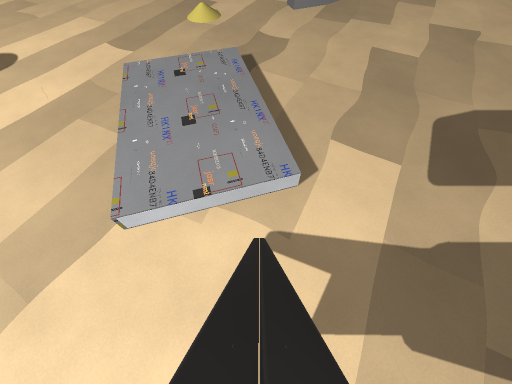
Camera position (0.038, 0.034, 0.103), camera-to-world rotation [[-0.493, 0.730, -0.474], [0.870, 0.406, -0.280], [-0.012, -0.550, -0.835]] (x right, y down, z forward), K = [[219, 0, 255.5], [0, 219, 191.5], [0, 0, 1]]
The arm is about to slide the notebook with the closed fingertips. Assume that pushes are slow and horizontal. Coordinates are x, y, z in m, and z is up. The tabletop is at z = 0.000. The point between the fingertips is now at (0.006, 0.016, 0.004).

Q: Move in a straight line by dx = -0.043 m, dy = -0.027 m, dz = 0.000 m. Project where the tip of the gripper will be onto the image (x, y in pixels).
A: (255, 160)

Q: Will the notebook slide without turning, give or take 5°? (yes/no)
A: no
